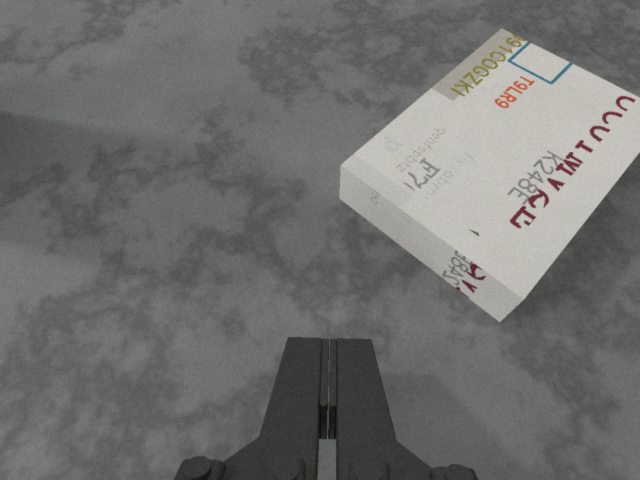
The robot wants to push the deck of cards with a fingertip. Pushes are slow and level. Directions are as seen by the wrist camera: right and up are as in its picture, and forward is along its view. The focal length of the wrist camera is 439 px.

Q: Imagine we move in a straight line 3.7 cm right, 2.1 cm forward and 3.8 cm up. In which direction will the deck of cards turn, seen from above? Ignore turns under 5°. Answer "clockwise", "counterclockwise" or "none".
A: none

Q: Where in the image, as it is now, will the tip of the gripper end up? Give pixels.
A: (442, 218)

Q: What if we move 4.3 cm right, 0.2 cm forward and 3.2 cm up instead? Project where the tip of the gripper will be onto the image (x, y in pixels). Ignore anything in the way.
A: (483, 236)

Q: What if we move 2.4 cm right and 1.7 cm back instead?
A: (433, 372)

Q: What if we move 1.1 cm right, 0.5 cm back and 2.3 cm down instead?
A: (371, 445)

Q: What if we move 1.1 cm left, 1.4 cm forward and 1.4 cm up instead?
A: (293, 295)

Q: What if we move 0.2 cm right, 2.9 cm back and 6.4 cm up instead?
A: (342, 82)

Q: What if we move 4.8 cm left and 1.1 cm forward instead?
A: (168, 343)
